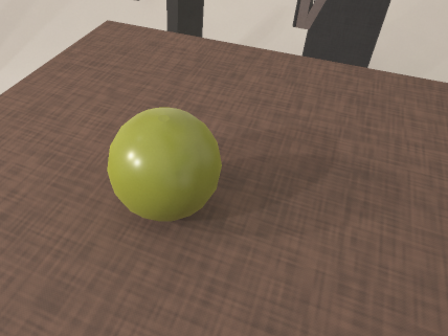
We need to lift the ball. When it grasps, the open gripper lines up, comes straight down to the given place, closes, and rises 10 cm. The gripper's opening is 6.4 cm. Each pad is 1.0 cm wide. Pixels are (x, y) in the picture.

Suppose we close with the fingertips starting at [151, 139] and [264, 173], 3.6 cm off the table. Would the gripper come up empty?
Yes
